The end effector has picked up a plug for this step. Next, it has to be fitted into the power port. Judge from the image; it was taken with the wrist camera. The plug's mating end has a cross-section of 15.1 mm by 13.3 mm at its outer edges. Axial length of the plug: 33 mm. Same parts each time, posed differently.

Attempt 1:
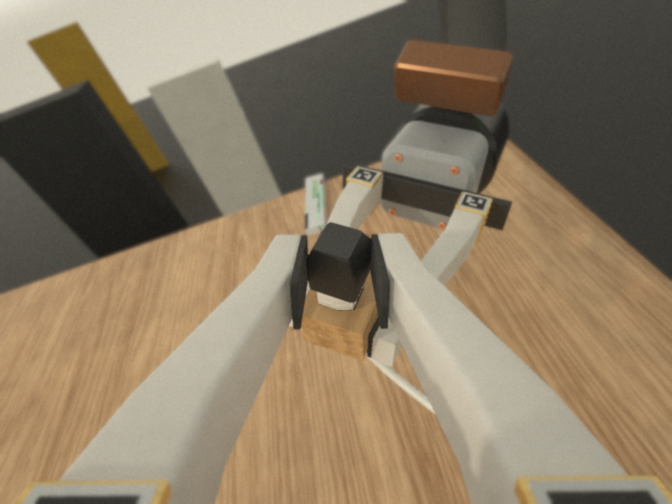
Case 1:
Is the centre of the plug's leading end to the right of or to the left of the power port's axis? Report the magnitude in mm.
0.4 mm left
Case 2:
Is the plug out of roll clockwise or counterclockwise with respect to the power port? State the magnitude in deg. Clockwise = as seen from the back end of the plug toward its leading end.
1 degree clockwise
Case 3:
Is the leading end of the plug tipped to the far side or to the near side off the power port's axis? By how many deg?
1 degree to the far side
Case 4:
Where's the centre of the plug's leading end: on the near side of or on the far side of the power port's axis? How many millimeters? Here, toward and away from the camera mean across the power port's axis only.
1.5 mm to the near side

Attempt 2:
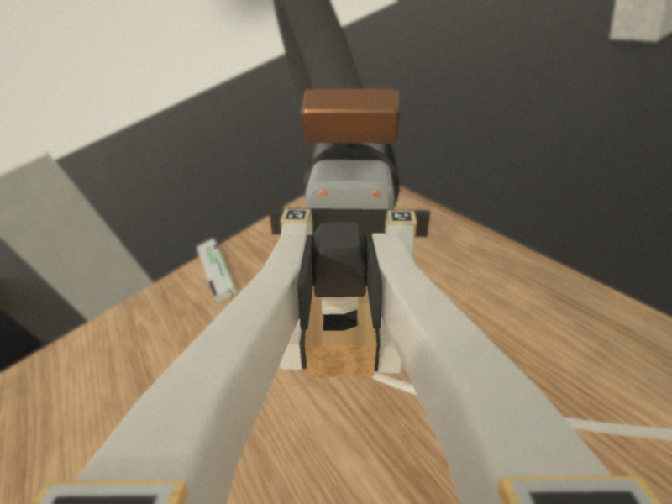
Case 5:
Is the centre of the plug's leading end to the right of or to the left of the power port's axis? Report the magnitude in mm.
0.0 mm
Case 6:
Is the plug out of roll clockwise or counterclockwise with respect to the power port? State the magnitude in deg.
0 degrees
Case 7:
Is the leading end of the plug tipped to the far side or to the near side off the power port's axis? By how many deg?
0 degrees
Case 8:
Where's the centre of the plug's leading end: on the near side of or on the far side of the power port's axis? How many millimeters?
0.0 mm

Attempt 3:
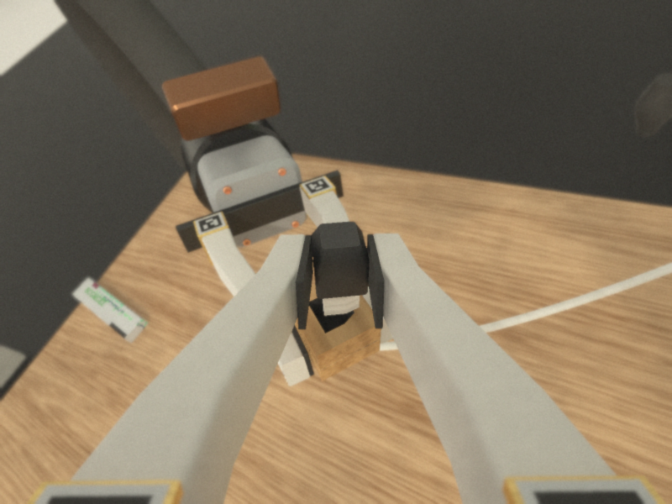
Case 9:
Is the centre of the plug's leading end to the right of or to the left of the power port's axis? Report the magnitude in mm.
3.5 mm right
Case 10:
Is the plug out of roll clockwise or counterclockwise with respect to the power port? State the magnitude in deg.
22 degrees clockwise
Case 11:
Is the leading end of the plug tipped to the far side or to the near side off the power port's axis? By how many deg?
7 degrees to the near side
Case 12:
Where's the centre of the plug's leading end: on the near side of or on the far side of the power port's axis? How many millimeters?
2.5 mm to the far side

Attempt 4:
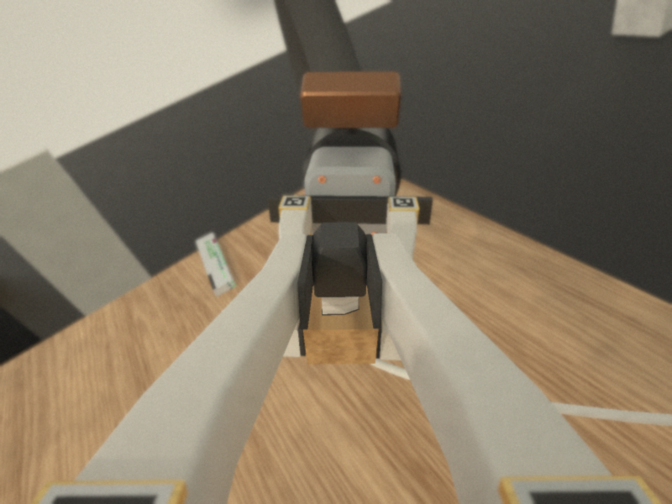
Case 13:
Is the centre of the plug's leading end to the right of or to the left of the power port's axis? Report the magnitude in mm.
0.0 mm
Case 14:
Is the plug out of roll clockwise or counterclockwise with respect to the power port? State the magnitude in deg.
0 degrees
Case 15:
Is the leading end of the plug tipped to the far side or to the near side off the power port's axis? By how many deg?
0 degrees
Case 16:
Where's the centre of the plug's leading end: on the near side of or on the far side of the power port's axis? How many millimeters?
0.1 mm to the near side

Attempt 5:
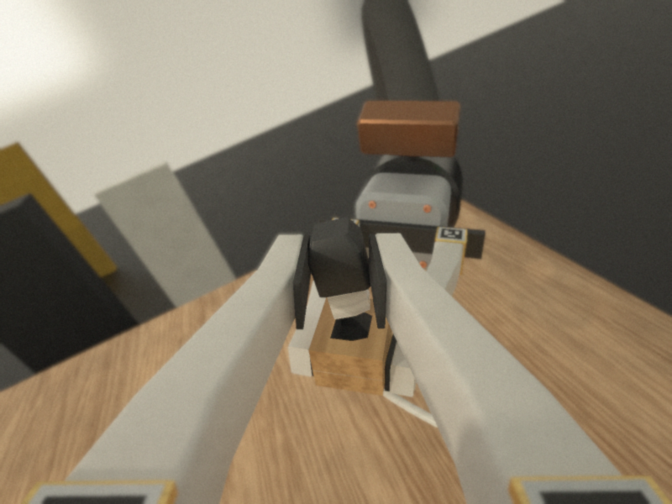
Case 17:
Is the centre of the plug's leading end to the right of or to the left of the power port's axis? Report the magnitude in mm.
0.8 mm right
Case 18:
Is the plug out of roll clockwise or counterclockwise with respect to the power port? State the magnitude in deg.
12 degrees counterclockwise
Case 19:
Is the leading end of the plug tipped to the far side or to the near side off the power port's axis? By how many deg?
9 degrees to the near side
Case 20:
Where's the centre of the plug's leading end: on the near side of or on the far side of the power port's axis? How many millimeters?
2.5 mm to the far side

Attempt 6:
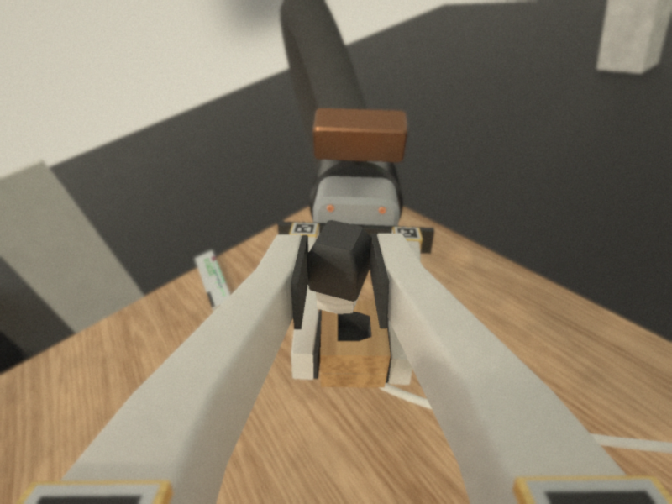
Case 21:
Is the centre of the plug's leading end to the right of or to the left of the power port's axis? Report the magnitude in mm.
6.2 mm left
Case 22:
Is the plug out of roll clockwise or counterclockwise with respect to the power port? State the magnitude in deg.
20 degrees clockwise
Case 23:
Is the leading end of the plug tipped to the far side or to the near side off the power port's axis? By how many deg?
2 degrees to the far side
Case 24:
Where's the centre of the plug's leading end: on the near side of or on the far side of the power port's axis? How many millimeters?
0.7 mm to the near side

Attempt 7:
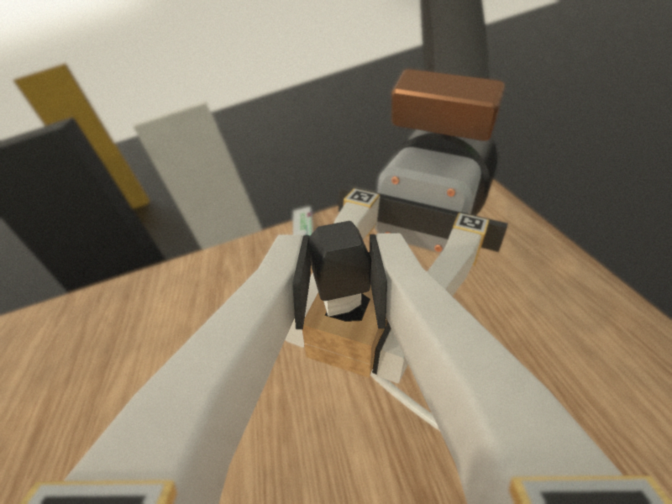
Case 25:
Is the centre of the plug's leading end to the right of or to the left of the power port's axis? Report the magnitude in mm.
3.2 mm left
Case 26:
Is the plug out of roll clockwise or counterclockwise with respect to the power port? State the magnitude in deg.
35 degrees counterclockwise
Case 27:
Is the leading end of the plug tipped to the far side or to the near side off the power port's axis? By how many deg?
0 degrees
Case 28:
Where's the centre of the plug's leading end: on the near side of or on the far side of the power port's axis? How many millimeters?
2.8 mm to the far side
